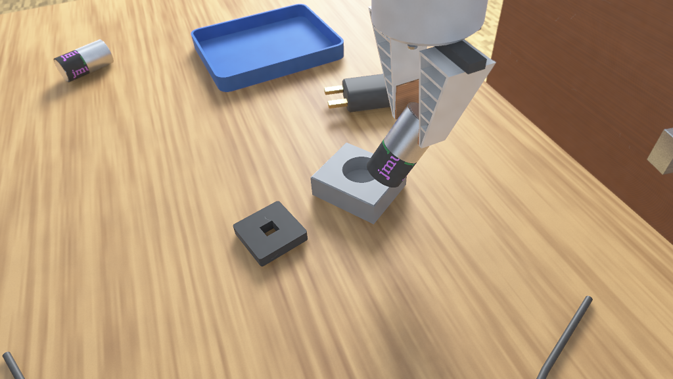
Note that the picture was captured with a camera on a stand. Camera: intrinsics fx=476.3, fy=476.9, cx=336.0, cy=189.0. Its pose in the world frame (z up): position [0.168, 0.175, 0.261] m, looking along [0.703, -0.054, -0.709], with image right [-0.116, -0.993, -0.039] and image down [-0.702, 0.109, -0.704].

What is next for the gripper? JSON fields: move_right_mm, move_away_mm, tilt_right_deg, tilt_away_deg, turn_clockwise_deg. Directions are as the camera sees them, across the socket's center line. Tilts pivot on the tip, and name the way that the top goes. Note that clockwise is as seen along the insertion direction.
{"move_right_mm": -15.4, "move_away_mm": 30.3, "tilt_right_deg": -30, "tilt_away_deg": -9, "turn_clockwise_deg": 0}
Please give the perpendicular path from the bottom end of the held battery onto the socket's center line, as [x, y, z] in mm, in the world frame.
[32.6, 9.7, 0.0]
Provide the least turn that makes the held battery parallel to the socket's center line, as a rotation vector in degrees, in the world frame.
[-31, -3, 0]
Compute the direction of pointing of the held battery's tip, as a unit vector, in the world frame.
[-0.05, 0.51, -0.86]
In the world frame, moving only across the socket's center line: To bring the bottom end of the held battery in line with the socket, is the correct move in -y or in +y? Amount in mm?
+y, 9.7 mm
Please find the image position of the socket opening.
(361, 169)
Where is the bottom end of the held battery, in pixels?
(383, 173)
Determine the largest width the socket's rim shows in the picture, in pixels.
38 px
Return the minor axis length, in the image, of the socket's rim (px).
26 px
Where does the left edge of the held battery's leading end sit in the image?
(366, 165)
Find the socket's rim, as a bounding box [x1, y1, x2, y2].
[342, 156, 380, 182]
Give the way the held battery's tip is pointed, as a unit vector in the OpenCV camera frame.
[-0.47, 0.70, 0.55]
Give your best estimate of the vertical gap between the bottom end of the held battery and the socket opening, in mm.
24.3 mm
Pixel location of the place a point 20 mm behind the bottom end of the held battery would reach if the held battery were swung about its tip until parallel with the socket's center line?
(384, 150)
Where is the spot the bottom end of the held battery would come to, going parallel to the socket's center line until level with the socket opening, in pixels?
(382, 199)
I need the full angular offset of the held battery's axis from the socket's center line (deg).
31°
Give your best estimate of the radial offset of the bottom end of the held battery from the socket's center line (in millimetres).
34.0 mm
